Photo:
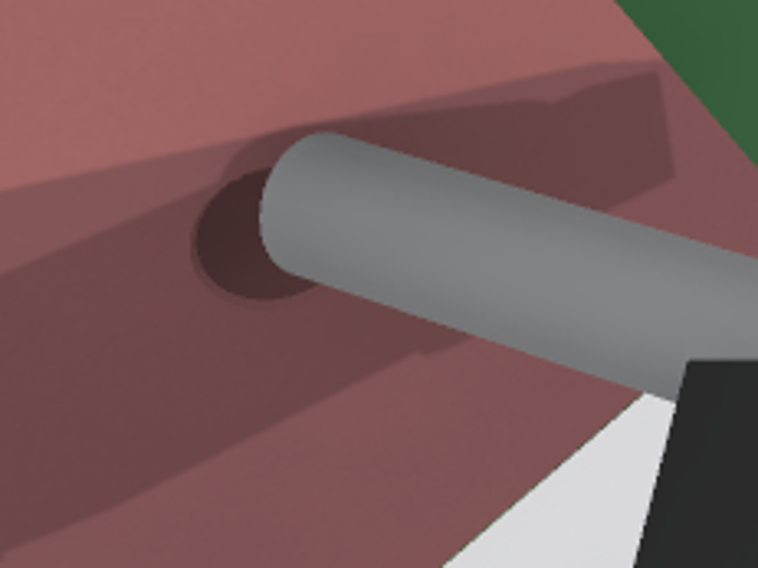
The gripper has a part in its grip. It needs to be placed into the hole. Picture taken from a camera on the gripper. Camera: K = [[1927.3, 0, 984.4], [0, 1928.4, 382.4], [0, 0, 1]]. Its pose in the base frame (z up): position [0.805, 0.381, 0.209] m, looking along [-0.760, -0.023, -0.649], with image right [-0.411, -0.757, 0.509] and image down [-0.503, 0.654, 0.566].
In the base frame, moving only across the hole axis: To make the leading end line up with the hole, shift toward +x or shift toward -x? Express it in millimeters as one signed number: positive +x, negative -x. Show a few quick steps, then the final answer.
Move to the right ≈ -4.1 mm, along [-0.32, -0.95, 0.00]
Move further from the camera ≈ 3.9 mm, along [-0.95, 0.32, 0.00]
x: -4.1 × -0.32 + 3.9 × -0.95 = -2.4 mm
=> -2.4

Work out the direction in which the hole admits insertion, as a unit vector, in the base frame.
[0.00, 0.00, -1.00]

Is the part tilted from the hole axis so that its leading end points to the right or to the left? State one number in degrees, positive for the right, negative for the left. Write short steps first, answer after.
Leading end at [316, 204]
30 mm back along its center line: [608, 297]
If it were straight, that would be at [432, 411]
The difference has a component of 212.9 px to the right
At about 13.53 px/mm, that's 212.9 / 13.53 = 15.7 mm
Its rear end leans asin(15.7 / 30) = 32° that way, so its leading end points to the left
=> -32

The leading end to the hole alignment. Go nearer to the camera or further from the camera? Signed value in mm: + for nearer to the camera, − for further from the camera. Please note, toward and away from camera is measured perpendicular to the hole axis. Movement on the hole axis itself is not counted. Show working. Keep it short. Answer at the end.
Leading end at [316, 204], hole at [278, 239]
Gap along the axis ≈ 3.4 mm
Pushed straight in, it lands at [304, 184]
Its miss has a component of 39.2 px nearer to the camera
Scale that way ≈ 10.03 px/mm
Offset = 39.2 / 10.03 = 3.9 mm
=> -3.9

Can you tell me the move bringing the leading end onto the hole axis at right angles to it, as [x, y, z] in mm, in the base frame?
[-2.4, 5.1, 0.0]

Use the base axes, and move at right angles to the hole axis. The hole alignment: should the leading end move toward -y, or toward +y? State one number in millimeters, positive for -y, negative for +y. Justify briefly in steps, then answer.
Move to the right ≈ -4.1 mm, along [-0.32, -0.95, 0.00]
Move further from the camera ≈ 3.9 mm, along [-0.95, 0.32, 0.00]
y: -4.1 × -0.95 + 3.9 × 0.32 = 5.1 mm
=> -5.1

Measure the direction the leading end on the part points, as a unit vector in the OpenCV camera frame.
[-0.88, -0.27, 0.38]

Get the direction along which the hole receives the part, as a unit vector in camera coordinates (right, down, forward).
[-0.51, -0.57, 0.65]

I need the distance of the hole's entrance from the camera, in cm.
17.6 cm
